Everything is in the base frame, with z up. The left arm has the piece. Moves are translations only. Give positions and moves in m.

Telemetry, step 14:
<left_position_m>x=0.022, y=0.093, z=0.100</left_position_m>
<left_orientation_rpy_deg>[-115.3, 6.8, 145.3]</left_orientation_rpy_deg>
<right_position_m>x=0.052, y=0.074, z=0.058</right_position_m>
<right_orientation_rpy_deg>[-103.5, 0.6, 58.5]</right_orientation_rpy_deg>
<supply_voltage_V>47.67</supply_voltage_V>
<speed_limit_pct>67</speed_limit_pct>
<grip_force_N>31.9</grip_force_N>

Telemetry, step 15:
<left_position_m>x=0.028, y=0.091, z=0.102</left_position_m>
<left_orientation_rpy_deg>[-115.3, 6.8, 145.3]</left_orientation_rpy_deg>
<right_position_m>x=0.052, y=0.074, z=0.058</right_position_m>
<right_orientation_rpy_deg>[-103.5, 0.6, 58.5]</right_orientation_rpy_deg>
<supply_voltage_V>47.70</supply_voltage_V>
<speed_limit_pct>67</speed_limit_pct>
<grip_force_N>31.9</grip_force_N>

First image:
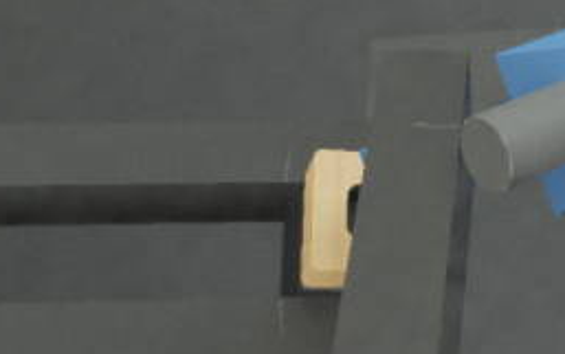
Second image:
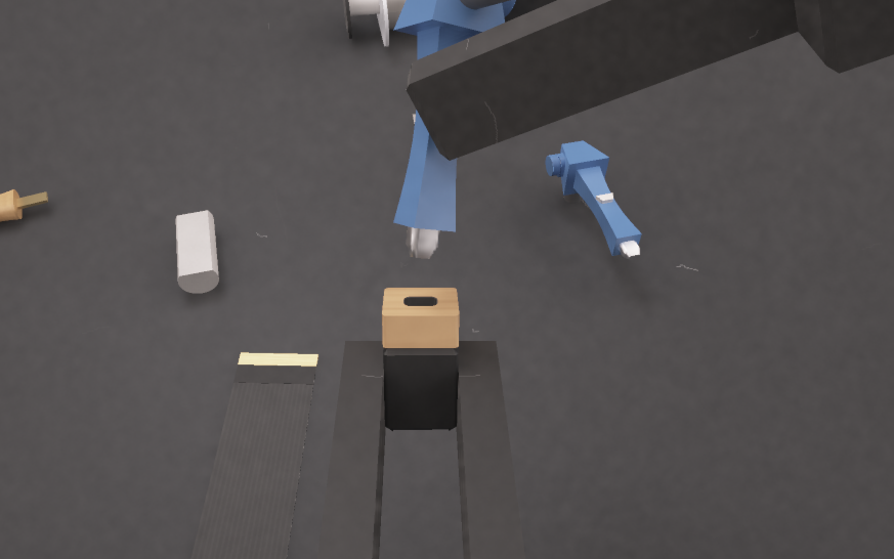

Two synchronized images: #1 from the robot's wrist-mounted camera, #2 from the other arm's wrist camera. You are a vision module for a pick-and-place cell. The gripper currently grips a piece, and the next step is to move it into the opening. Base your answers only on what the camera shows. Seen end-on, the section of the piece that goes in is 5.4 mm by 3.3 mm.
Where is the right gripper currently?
x=0.052, y=0.074, z=0.058
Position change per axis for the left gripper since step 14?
x=0.006, y=-0.002, z=0.002
